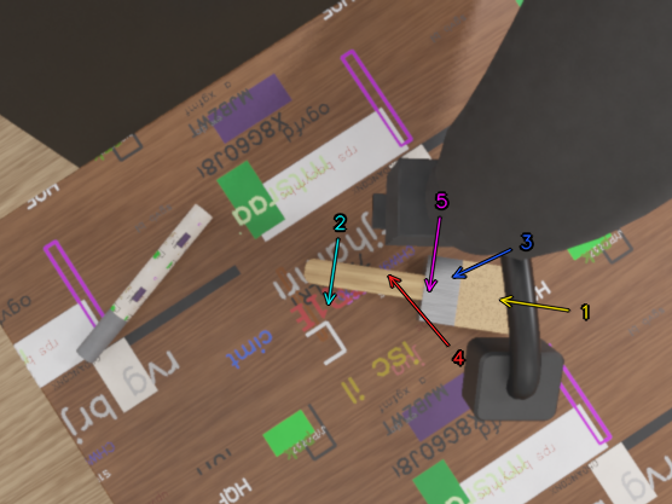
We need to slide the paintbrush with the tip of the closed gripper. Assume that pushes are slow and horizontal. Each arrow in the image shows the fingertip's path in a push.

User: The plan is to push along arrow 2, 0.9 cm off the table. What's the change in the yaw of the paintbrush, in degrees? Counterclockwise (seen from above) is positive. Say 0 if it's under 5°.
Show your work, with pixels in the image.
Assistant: The push goes from [338, 239] to [328, 303].
In the image, it goes mostly down.
The center of mass is at [430, 289].
The push's line passes left of the center of mass.
Pushing down, left of the center of mass, turns it counterclockwise.
Answer: 20
